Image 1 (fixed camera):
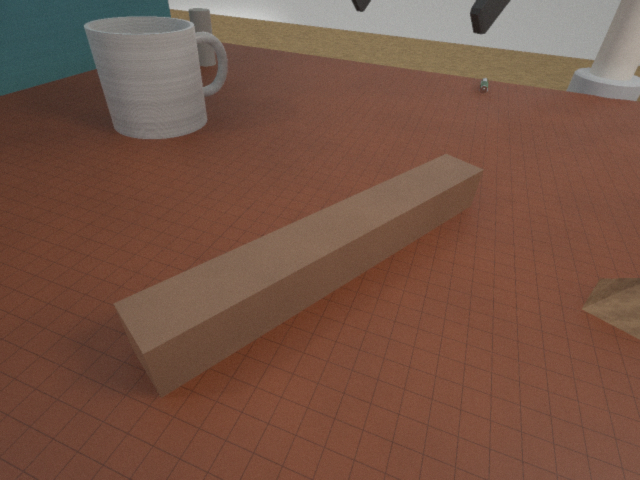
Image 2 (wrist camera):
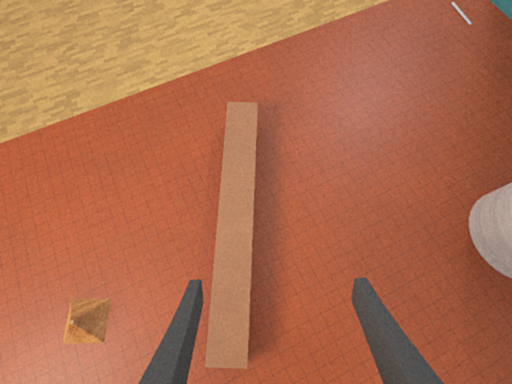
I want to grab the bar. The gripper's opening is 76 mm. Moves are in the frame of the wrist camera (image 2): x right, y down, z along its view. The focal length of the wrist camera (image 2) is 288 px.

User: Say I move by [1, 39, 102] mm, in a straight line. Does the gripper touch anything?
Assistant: Yes
